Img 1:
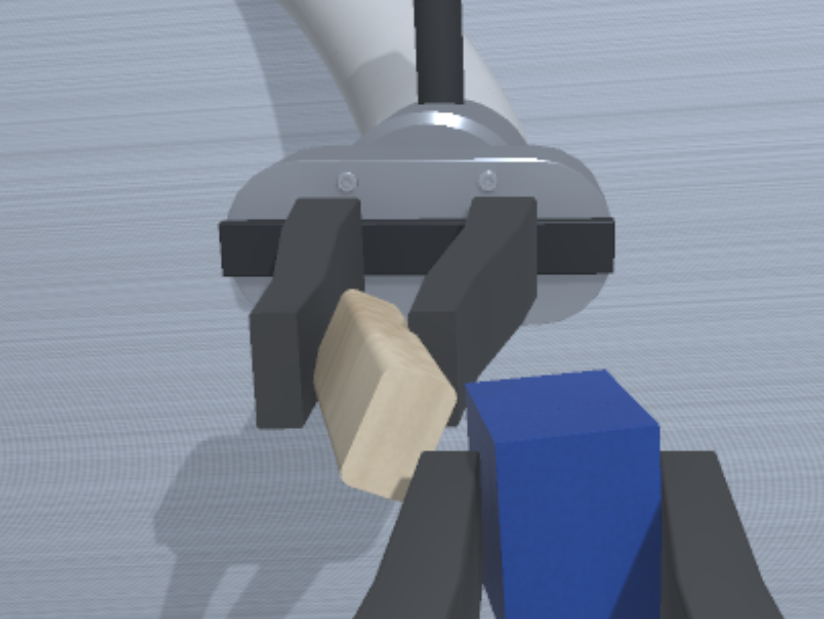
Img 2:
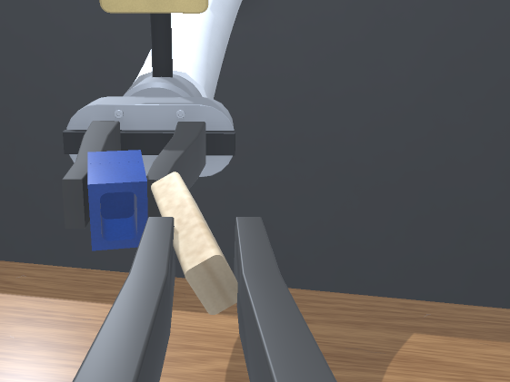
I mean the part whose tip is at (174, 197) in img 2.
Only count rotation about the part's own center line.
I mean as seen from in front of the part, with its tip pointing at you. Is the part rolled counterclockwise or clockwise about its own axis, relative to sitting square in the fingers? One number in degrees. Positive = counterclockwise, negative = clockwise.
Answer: -26

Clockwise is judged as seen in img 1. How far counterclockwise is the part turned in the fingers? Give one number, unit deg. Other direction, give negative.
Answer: -26
